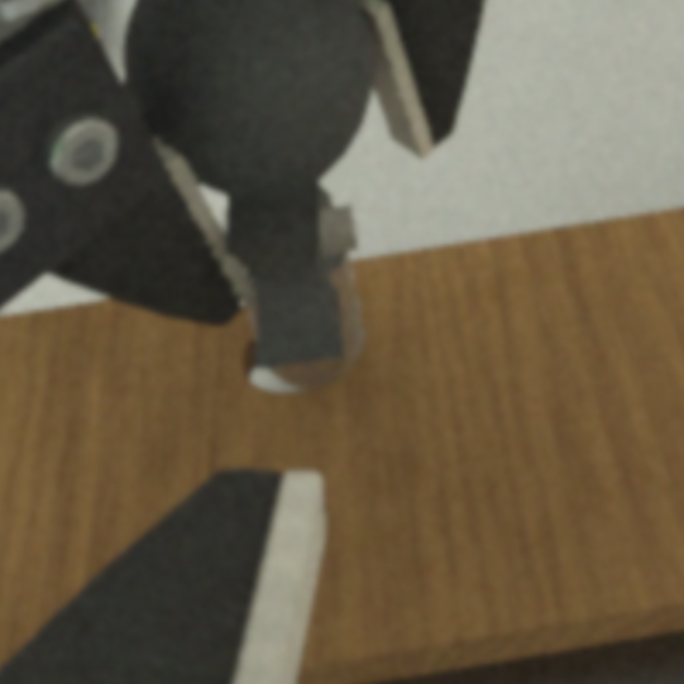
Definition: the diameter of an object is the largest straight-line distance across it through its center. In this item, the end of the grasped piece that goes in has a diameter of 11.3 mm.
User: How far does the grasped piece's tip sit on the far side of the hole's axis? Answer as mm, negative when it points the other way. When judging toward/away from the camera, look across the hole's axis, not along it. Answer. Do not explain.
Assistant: -3
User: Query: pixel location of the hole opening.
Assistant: [295, 352]
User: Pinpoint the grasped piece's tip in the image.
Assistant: [314, 356]
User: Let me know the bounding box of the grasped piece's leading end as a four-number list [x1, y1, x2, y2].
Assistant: [272, 327, 357, 388]
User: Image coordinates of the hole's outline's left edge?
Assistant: [242, 365]
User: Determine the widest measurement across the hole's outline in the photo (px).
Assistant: 109
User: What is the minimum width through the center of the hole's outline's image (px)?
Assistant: 73
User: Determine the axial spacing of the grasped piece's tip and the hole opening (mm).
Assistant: 2
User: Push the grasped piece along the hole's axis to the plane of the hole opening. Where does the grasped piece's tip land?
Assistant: [317, 369]
